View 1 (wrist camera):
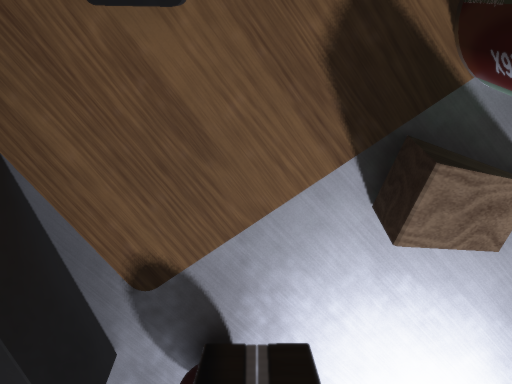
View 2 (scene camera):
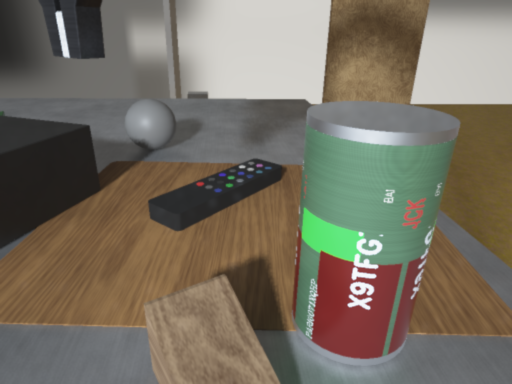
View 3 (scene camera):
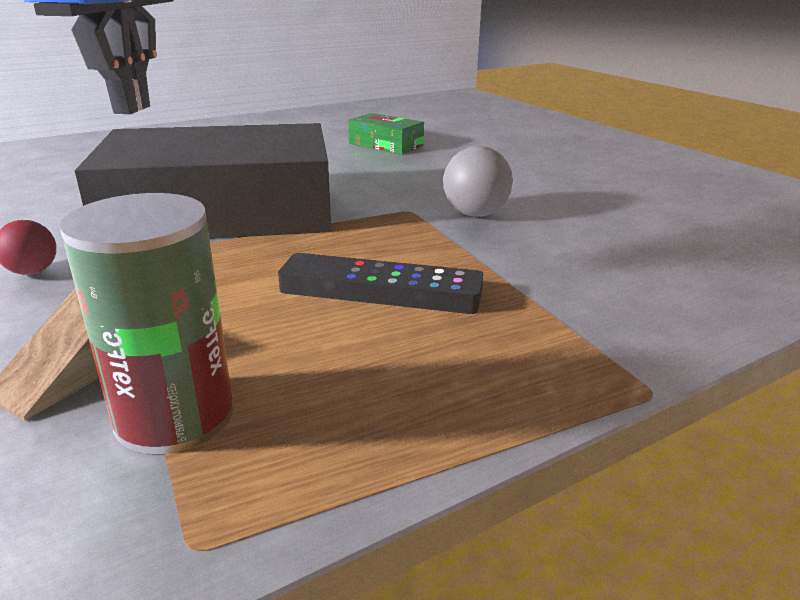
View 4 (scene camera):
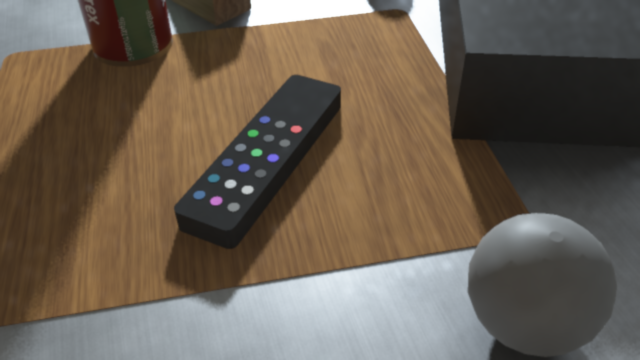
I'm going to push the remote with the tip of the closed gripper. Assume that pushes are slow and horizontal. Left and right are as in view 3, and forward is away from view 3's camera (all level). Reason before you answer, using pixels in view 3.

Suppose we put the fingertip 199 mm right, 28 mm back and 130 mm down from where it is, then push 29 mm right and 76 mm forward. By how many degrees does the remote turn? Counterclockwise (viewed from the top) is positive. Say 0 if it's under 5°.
Center of mass: (380, 281)
Path: (432, 306) to (463, 261)
Looking along the push, its line passes 52 mm right of the center of mass.
Pushing on the right turns it counterclockwise.
Answer: 42
